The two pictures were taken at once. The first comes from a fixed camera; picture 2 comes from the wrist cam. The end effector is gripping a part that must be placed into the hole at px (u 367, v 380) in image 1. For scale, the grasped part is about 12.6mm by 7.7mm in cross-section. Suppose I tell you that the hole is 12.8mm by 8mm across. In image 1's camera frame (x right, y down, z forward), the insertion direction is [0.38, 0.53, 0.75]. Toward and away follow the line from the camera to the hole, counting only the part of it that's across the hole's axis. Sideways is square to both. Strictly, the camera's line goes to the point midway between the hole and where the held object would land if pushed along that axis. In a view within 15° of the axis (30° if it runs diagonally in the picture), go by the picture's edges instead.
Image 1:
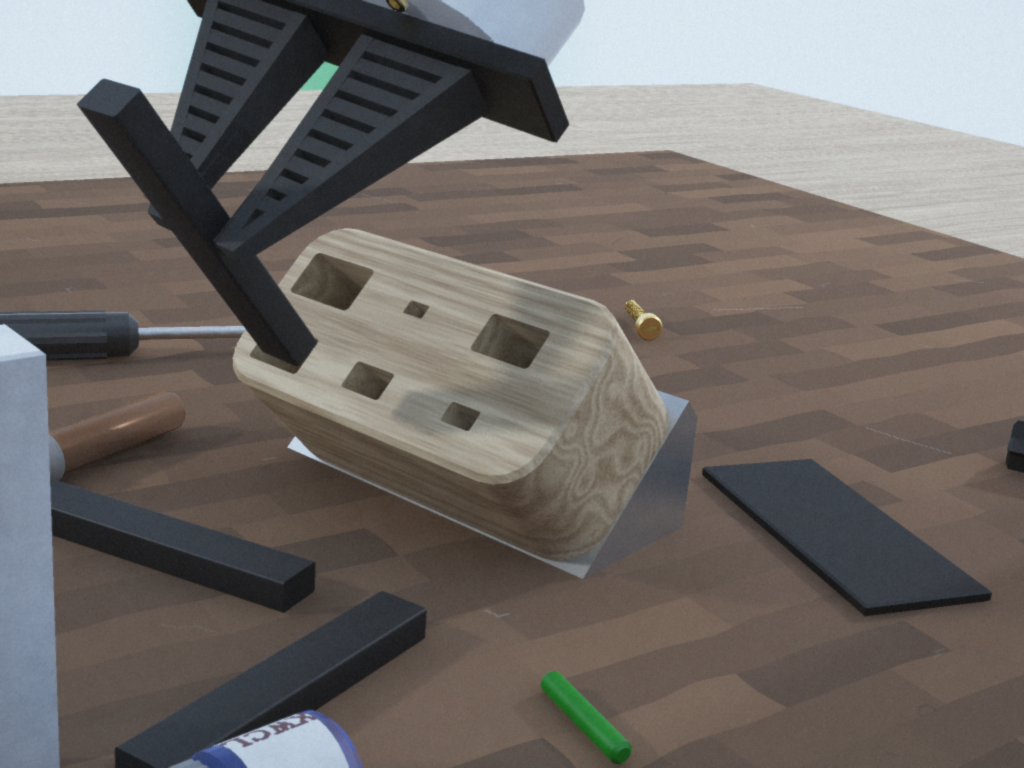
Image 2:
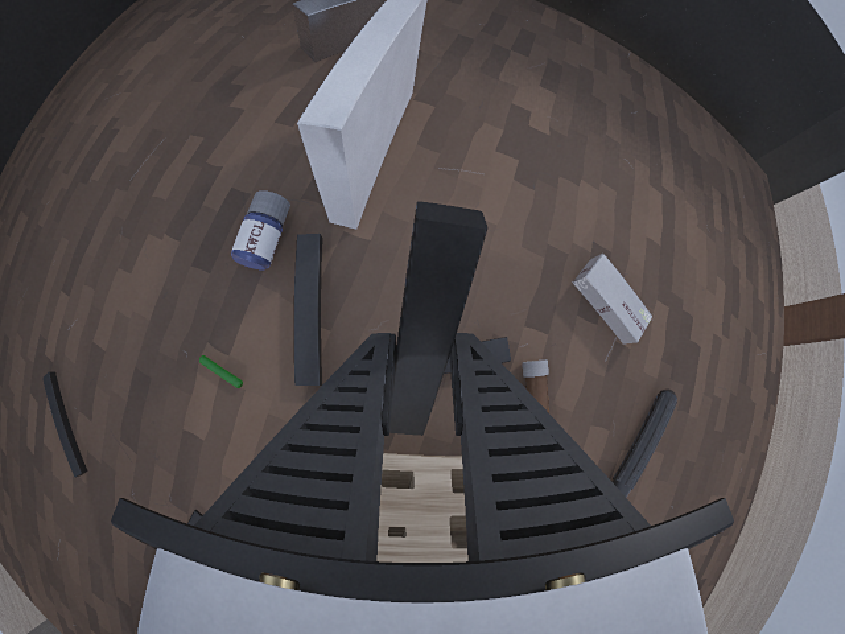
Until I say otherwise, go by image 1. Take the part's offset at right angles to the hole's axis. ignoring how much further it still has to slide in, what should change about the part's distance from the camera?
make it farther
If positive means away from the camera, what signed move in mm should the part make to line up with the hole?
+3 mm
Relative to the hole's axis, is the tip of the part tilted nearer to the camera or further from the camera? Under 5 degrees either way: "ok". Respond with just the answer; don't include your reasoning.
ok
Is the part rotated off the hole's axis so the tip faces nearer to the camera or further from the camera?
nearer
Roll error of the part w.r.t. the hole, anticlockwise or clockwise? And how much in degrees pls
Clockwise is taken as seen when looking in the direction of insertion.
clockwise, 2 degrees
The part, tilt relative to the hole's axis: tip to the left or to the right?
left
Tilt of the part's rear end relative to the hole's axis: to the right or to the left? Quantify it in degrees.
right, 5 degrees
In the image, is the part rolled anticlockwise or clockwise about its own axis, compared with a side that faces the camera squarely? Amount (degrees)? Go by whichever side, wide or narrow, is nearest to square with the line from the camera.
anticlockwise, 21 degrees
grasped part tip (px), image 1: [289, 346]
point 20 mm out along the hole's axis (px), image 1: [328, 334]
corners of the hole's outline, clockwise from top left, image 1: [357, 360], [395, 374], [377, 401], [340, 386]
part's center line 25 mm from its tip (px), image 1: [237, 274]
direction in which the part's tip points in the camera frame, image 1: [0.34, 0.60, 0.73]
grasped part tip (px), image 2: [405, 424]
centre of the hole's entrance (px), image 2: [397, 479]
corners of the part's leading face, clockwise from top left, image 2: [388, 412], [424, 416], [423, 435], [386, 432]
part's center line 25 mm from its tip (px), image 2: [414, 382]
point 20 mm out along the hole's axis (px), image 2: [402, 456]
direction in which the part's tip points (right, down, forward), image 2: [-0.14, 0.72, 0.68]
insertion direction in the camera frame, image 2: [-0.14, 0.78, 0.61]
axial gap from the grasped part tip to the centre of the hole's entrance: 27 mm
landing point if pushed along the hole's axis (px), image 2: [398, 459]
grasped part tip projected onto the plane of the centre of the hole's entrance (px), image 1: [346, 409]
